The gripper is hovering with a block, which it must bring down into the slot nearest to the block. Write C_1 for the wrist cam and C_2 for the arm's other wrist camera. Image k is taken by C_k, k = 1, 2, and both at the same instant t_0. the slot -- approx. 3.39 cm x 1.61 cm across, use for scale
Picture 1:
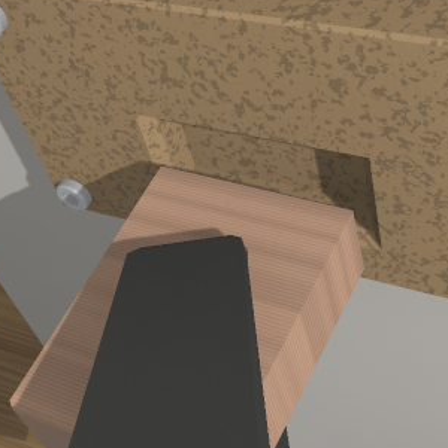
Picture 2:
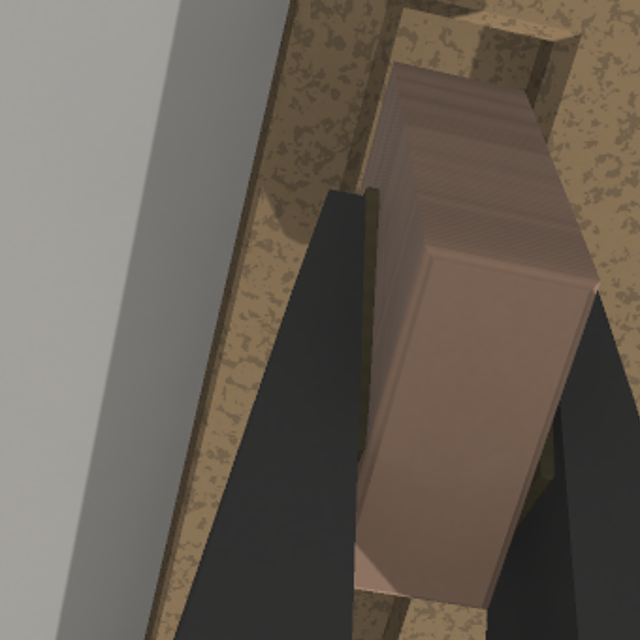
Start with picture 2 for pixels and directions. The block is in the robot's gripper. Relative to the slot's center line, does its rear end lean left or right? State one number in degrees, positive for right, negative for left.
-1
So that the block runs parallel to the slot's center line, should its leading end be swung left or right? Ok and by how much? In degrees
Left, 1 degree
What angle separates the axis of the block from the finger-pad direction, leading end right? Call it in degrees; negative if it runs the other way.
2
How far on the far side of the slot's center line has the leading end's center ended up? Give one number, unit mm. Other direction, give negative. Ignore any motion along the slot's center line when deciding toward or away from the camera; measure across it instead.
1.3
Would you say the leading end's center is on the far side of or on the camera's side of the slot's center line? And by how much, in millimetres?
Far side, 1.3 mm
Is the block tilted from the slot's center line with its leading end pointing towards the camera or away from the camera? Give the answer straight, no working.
Away
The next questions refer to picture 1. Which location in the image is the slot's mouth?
[257, 182]
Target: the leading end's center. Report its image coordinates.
[263, 212]
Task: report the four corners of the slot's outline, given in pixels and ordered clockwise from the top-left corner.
[148, 125], [357, 165], [368, 240], [175, 196]
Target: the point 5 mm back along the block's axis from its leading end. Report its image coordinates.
[249, 238]
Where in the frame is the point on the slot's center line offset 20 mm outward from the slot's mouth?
[198, 283]
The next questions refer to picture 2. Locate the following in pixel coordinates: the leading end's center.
[419, 213]
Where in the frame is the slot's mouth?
[439, 181]
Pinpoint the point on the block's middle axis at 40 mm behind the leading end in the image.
[454, 415]
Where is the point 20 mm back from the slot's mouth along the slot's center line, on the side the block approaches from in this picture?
[463, 268]
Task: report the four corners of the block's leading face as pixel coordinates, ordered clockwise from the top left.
[399, 68], [513, 94], [438, 346], [331, 326]
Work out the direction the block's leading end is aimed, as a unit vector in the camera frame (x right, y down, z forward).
[-0.08, -0.44, 0.89]
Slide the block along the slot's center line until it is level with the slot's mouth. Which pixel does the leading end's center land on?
[415, 198]
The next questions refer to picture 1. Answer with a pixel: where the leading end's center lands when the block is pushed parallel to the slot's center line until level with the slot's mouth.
[274, 194]
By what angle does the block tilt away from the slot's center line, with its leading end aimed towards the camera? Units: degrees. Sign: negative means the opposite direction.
2
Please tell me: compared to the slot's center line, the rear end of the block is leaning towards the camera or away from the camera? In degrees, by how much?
Away, 2 degrees
